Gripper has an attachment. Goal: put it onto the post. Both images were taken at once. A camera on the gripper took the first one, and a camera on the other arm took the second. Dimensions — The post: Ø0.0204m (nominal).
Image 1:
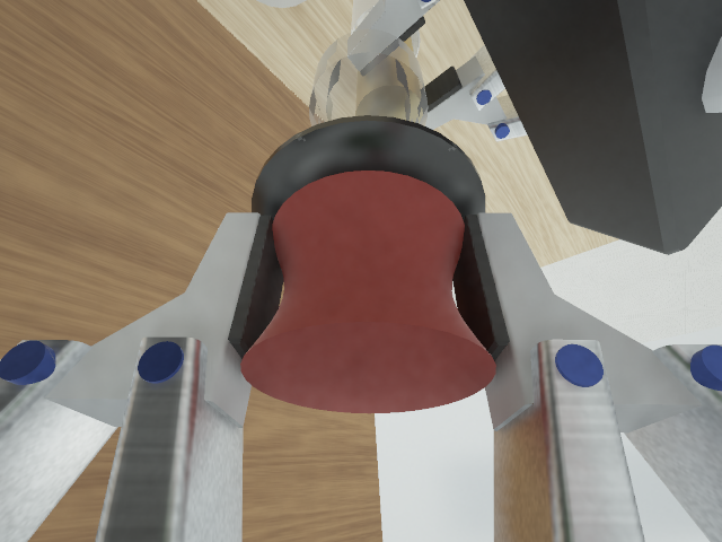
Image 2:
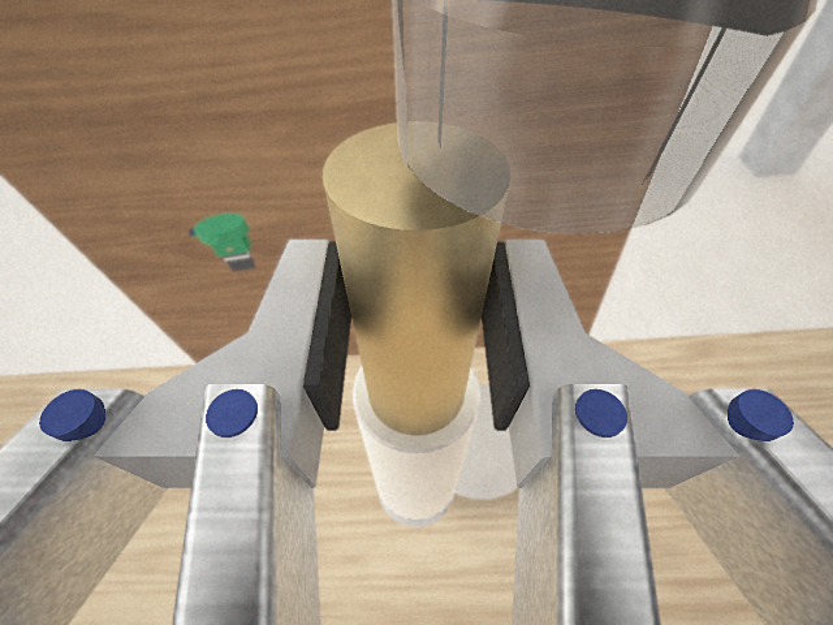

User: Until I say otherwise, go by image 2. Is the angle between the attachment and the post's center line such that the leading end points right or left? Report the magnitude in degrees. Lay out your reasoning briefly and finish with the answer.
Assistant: Leading end at (543, 138)
10 mm back along its center line: (575, 16)
If it were straight, that would be at (575, 16)
The difference has a component of 0.0 px left
At about 13.14 px/mm, that's 0.0 / 13.14 = 0.0 mm
Its rear end leans asin(0.0 / 10) = 0° that way
=> 0°
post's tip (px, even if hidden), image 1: (389, 120)
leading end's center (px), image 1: (368, 90)
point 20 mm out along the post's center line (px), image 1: (392, 161)
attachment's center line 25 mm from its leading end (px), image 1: (368, 146)
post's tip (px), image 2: (416, 168)
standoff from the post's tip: 4.4 mm
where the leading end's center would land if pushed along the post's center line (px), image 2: (533, 177)
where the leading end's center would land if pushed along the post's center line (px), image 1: (368, 82)

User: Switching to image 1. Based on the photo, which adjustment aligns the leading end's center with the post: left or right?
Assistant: right

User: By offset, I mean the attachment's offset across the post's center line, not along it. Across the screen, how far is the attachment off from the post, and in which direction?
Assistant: 5.6 mm to the left
